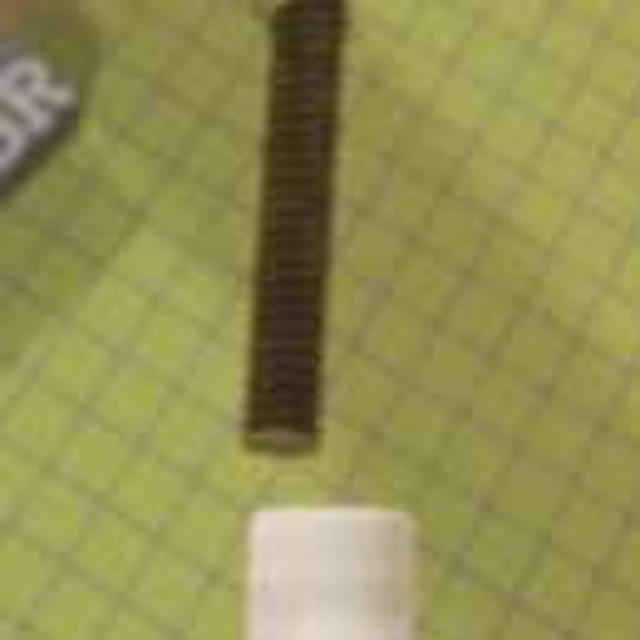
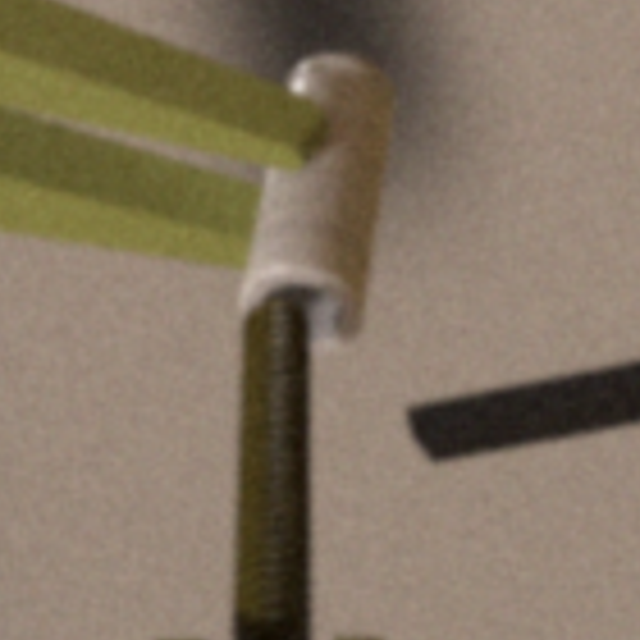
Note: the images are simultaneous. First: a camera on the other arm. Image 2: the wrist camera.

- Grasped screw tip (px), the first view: [280, 449]
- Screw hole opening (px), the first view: [331, 513]
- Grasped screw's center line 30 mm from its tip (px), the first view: [307, 47]
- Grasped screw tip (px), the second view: [276, 320]
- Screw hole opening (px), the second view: [301, 313]
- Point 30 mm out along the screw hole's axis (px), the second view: [245, 615]
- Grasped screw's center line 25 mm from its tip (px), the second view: [272, 581]
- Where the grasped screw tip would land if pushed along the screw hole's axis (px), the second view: [283, 284]
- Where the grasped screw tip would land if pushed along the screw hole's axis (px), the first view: [279, 513]
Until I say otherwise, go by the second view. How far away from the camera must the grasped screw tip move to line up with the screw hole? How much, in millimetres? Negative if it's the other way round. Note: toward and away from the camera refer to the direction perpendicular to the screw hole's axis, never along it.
+3.1
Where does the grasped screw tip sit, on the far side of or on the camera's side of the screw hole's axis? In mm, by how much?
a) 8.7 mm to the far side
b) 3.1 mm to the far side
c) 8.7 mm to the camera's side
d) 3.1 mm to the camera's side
d
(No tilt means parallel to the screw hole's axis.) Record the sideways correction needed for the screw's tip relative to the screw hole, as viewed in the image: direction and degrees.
Right, 8°
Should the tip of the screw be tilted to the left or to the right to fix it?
The tip should be tilted to the right.
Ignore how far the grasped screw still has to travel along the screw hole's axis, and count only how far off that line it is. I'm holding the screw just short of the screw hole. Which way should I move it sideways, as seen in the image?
Right.
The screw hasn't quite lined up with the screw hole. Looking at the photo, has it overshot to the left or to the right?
It has overshot to the left.
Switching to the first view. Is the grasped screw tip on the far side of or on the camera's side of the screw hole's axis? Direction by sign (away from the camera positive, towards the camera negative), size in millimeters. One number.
-0.7
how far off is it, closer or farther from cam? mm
closer, 0.7 mm
